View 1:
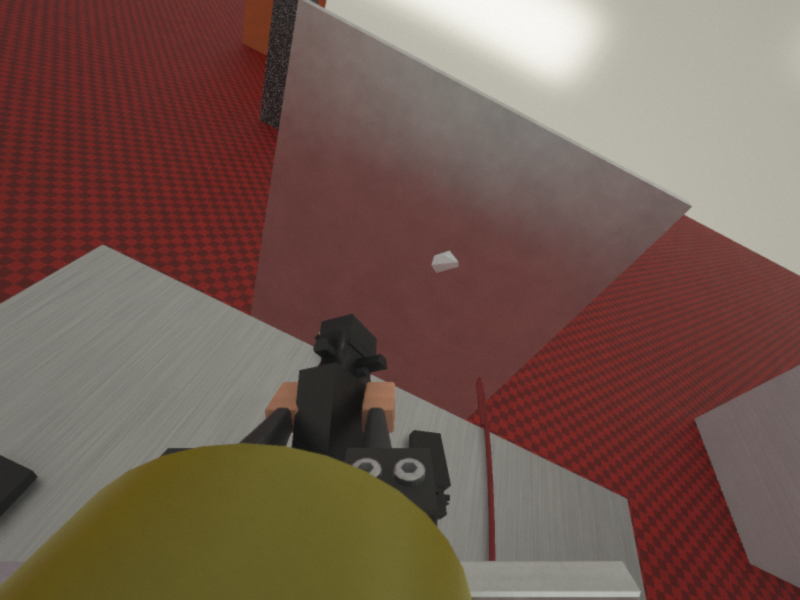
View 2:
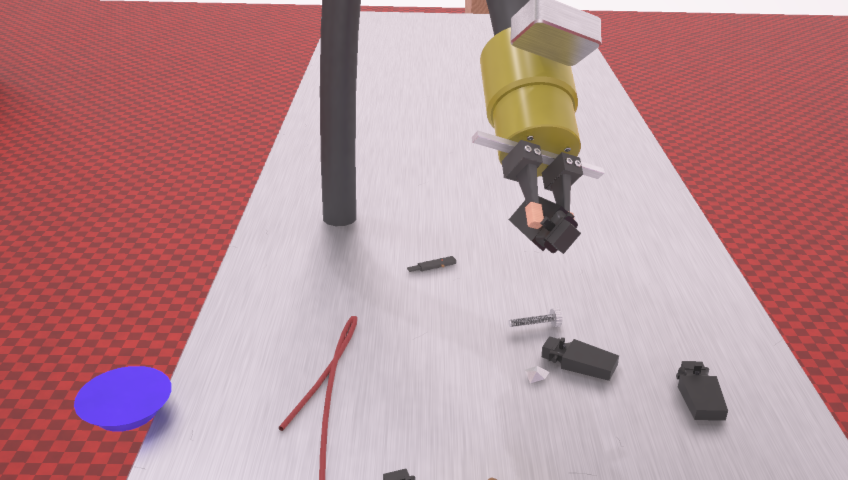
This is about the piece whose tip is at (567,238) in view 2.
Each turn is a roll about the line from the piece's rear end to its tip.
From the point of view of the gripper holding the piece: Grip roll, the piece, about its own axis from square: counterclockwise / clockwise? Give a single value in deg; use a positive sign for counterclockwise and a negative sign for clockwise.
24

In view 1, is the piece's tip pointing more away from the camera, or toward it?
Away

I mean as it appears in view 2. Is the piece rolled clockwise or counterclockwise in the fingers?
Clockwise
